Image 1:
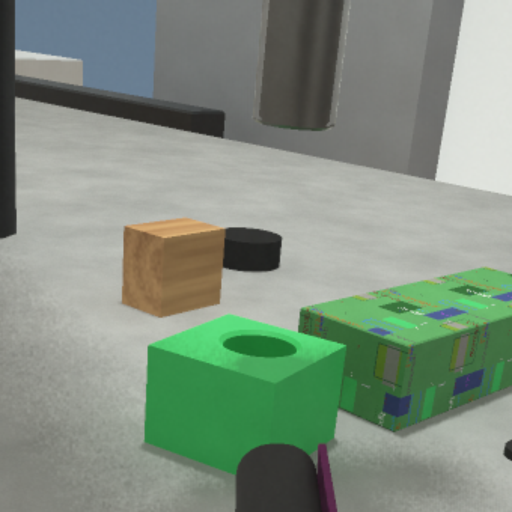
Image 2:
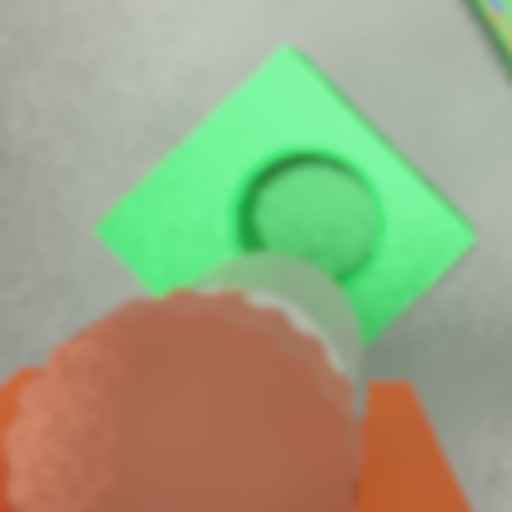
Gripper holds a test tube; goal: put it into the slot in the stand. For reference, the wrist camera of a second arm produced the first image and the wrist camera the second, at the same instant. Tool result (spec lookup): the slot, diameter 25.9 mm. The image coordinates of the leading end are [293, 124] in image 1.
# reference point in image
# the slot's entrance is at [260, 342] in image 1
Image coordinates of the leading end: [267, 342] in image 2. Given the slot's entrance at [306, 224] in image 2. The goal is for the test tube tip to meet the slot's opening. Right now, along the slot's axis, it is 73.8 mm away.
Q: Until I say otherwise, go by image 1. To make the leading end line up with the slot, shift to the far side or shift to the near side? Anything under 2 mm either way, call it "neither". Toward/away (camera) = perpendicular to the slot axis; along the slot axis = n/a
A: far side
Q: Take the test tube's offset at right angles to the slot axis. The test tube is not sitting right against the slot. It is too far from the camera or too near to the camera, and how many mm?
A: Too near to the camera, by 10.1 mm.
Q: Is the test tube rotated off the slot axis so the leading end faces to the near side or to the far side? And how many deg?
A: 1 deg to the far side
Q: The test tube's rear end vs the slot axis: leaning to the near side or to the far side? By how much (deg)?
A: 1 deg to the near side
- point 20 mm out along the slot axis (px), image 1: [265, 286]
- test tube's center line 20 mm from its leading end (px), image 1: [300, 53]
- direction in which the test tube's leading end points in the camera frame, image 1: [-0.09, 0.90, 0.43]
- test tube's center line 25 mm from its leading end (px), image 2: [245, 377]
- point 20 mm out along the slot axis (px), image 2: [296, 232]
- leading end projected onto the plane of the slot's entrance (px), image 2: [311, 282]
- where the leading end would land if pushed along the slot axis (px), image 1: [270, 353]
